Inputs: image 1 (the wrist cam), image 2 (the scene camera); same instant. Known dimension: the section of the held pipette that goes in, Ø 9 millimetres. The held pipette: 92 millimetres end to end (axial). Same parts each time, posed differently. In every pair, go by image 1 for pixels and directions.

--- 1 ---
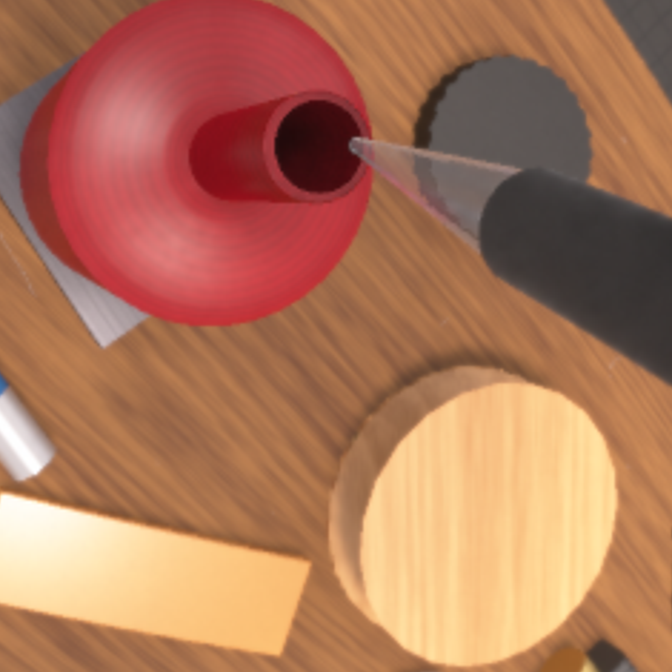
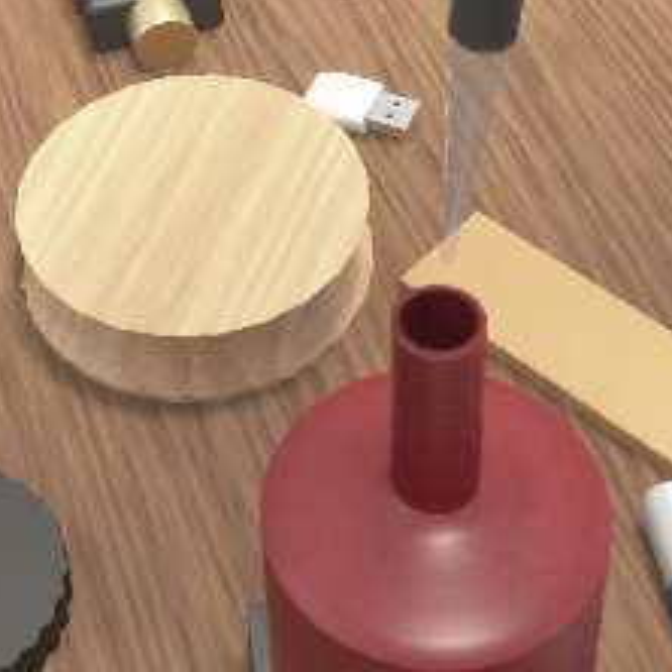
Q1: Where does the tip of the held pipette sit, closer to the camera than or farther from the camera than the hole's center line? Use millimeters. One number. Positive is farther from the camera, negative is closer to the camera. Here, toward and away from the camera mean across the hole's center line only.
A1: -0.9
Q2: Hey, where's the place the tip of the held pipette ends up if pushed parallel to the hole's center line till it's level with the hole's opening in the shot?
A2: [313, 148]
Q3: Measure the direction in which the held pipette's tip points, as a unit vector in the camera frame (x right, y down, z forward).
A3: [-0.35, -0.40, 0.84]

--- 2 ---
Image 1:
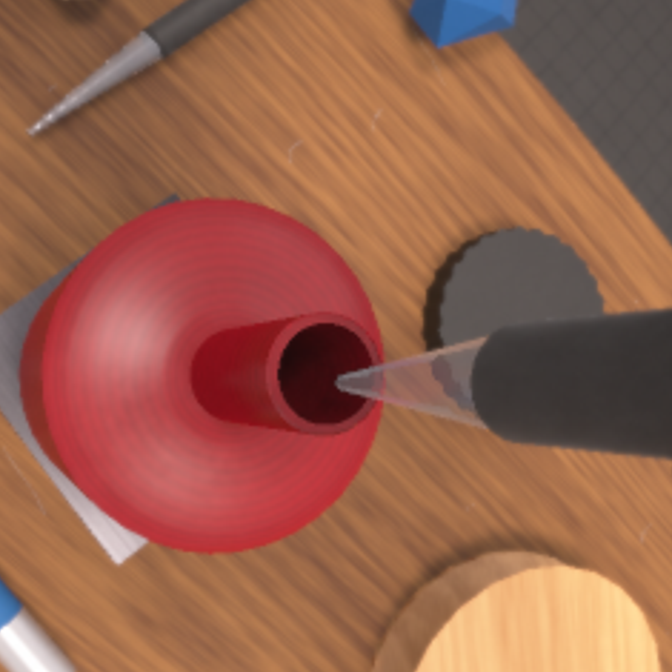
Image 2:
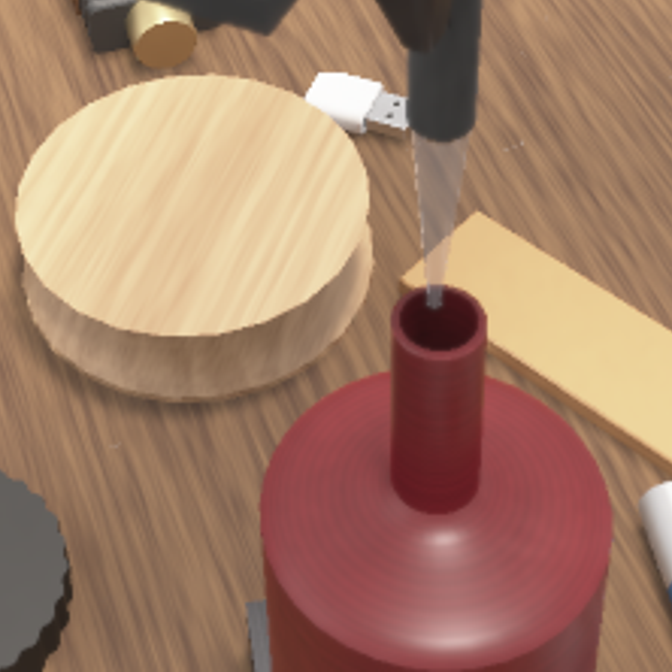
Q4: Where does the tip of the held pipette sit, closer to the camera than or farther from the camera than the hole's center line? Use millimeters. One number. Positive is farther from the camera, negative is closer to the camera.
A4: +1.3
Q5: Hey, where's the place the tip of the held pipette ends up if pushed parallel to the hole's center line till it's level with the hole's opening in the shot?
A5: [336, 382]
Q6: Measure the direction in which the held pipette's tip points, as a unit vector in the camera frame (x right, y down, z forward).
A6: [-0.37, -0.03, 0.93]

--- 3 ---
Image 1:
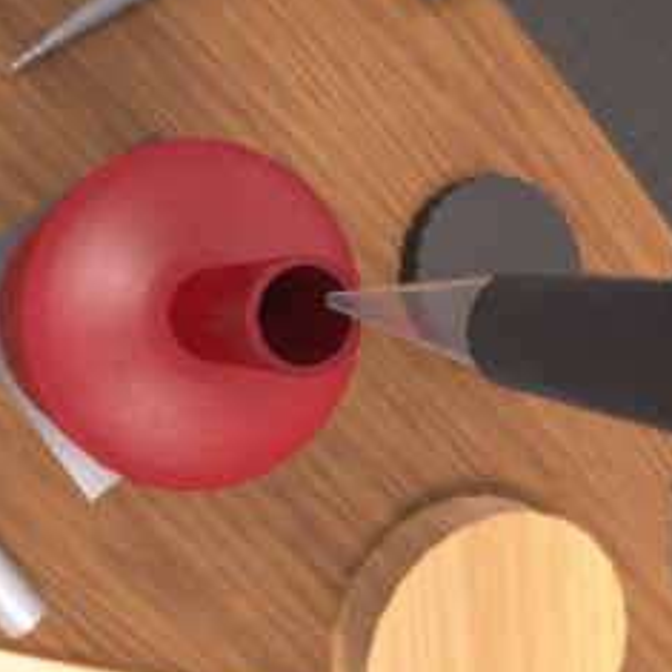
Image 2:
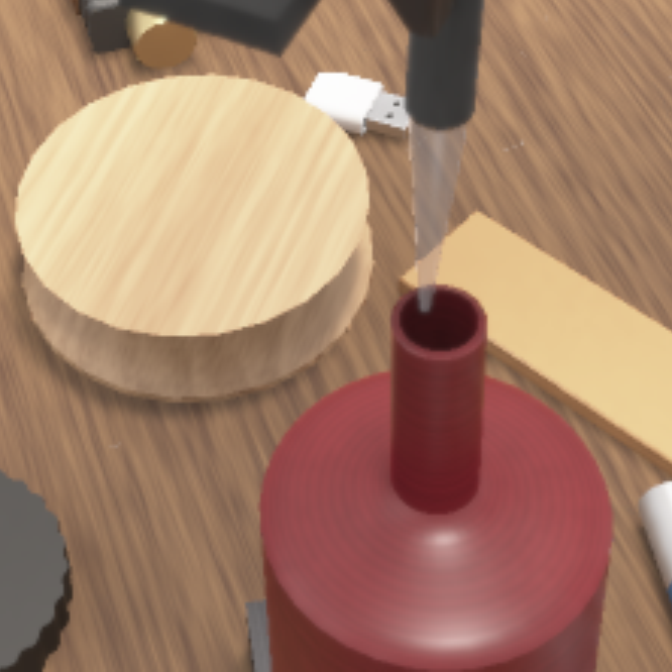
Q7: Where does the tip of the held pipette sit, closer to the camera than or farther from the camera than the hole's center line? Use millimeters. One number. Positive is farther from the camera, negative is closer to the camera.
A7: +1.7
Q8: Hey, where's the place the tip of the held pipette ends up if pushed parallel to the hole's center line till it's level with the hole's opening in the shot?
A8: [318, 300]
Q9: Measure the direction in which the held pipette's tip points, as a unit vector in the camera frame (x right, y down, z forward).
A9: [-0.39, -0.16, 0.90]

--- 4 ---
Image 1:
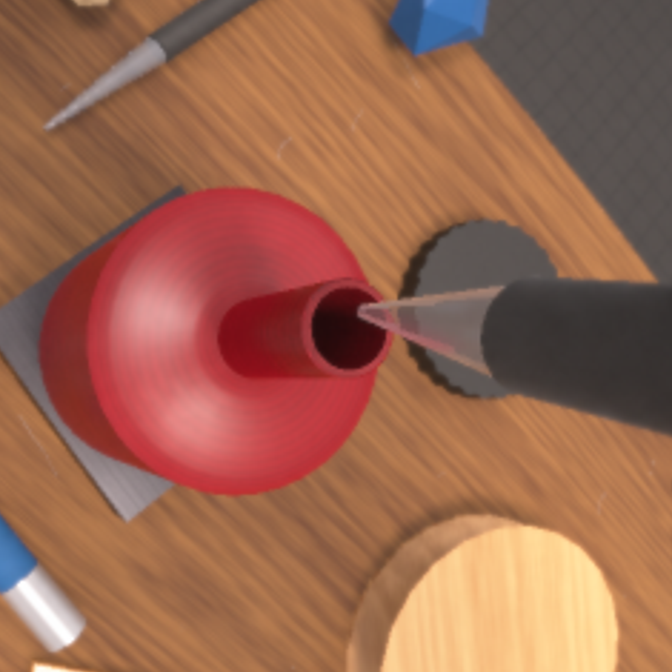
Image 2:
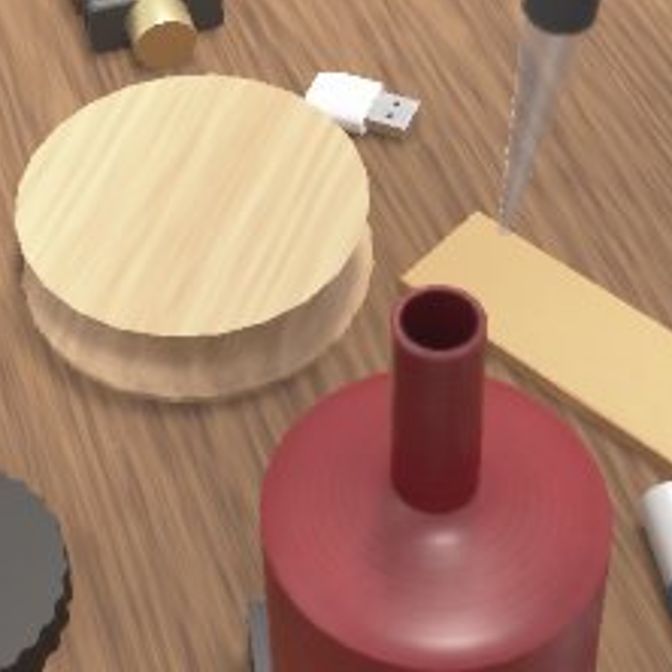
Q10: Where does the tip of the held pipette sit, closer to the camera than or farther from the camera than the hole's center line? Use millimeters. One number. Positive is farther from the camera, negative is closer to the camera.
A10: -10.1
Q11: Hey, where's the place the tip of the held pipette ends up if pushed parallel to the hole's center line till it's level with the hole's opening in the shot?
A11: [286, 322]
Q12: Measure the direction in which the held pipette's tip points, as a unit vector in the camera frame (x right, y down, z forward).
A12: [-0.33, -0.15, 0.93]

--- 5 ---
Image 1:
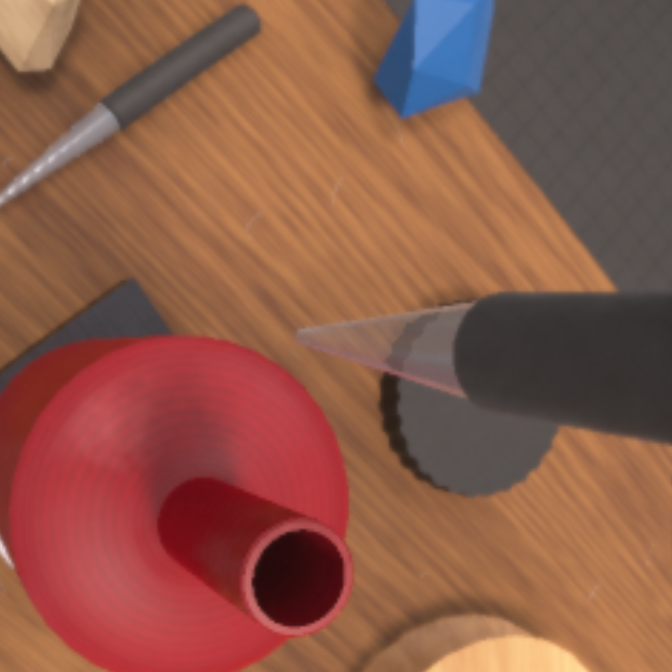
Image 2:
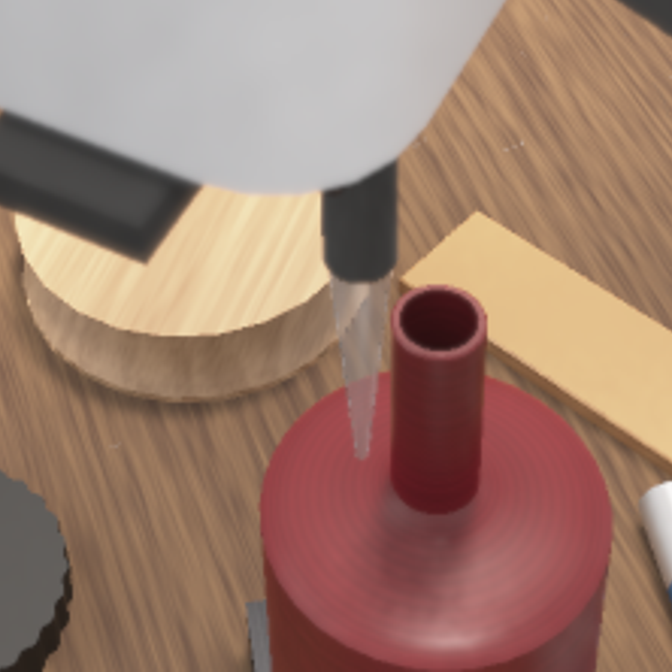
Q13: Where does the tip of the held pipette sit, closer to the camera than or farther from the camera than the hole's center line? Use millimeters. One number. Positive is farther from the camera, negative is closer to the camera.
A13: -9.5
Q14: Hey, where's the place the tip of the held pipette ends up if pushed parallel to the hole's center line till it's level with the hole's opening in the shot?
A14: [293, 336]
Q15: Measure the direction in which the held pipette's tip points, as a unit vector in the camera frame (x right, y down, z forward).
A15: [-0.45, -0.11, 0.89]

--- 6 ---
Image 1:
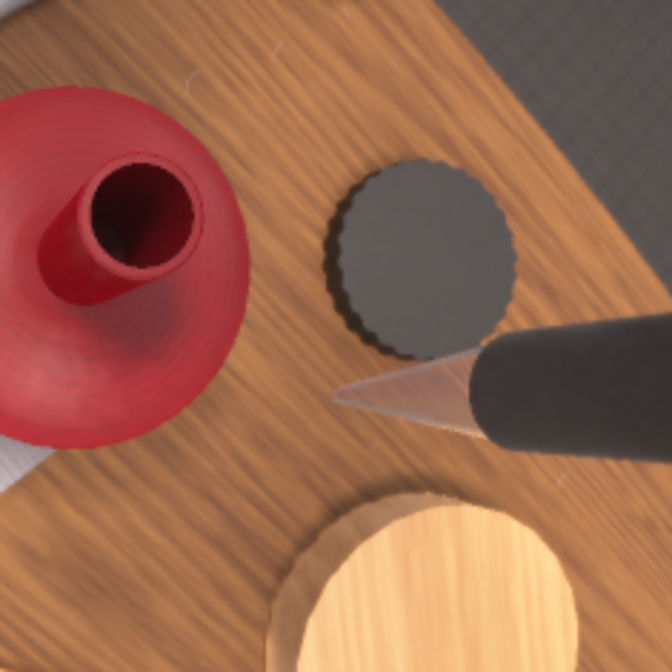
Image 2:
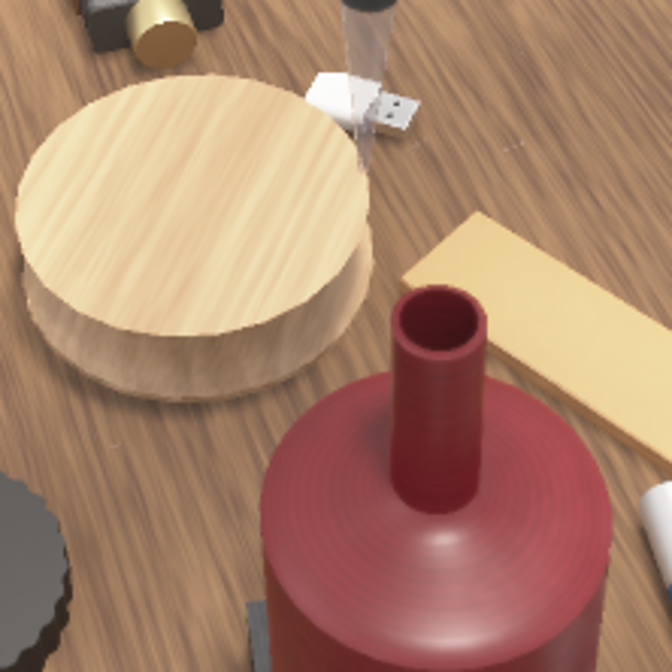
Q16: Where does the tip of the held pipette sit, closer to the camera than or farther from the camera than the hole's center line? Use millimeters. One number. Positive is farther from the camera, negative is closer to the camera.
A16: +18.1
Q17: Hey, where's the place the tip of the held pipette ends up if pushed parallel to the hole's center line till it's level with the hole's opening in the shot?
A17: [326, 395]
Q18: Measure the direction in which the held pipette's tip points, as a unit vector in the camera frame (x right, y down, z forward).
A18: [-0.38, -0.01, 0.92]
